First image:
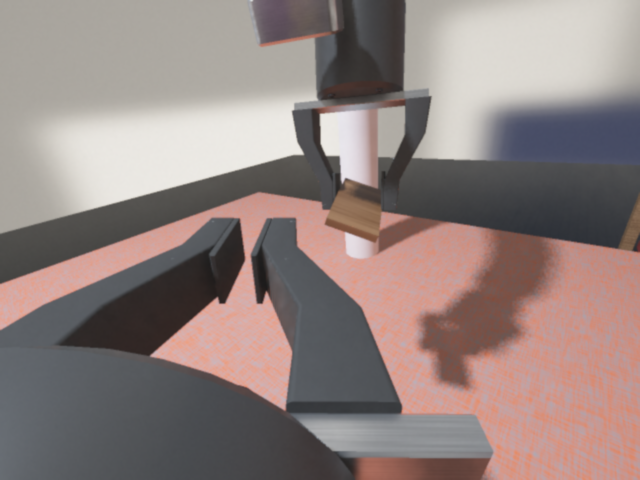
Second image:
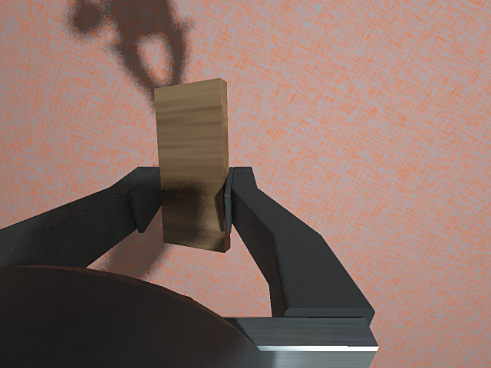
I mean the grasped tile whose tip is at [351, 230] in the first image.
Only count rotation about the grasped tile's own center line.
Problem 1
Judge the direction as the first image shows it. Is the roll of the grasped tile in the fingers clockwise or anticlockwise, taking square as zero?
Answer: clockwise
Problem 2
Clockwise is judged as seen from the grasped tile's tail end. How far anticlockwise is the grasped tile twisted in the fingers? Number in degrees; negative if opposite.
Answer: +22.2
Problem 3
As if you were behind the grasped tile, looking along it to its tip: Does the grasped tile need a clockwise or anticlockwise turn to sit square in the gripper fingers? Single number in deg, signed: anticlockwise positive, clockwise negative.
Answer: -22.2
